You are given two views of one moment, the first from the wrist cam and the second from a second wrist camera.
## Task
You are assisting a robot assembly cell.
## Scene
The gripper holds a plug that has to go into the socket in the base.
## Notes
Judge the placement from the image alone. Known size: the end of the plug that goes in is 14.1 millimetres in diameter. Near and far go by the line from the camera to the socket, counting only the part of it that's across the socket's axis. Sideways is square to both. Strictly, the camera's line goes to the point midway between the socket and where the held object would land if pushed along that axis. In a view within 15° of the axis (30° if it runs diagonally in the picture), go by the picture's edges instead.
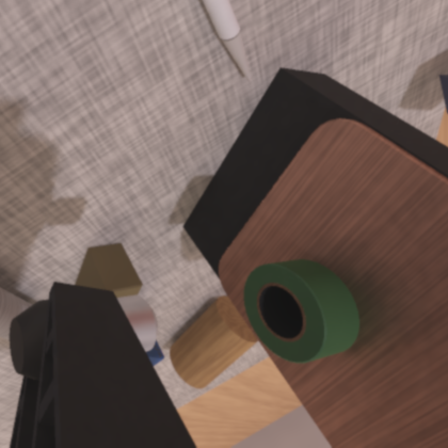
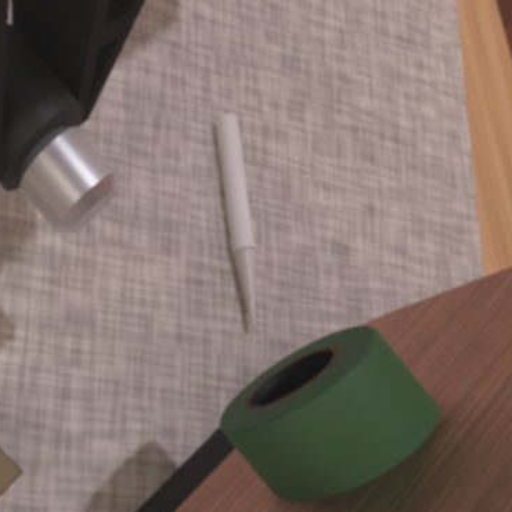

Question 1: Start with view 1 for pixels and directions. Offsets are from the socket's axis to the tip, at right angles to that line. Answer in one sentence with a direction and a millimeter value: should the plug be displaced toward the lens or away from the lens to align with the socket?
It should be displaced 6.5 mm toward the lens.

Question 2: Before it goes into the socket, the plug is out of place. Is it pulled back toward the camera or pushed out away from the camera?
Pushed out

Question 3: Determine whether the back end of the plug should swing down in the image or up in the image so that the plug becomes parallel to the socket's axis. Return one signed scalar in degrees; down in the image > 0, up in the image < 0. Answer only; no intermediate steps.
0

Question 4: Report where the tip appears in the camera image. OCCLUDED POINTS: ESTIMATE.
(147, 321)

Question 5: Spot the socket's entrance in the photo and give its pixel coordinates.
(279, 311)

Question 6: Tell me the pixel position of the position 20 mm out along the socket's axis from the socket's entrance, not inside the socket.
(231, 322)

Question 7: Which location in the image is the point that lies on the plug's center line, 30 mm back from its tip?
(47, 339)

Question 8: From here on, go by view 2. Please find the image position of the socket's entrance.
(289, 378)

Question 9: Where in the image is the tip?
(93, 212)

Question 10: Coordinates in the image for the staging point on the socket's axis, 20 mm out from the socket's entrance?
(215, 286)

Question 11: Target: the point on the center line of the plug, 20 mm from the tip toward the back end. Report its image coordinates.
(20, 124)

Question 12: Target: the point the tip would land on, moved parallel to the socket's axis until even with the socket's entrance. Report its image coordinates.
(248, 401)

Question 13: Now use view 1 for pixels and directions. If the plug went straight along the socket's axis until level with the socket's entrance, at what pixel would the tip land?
(258, 299)
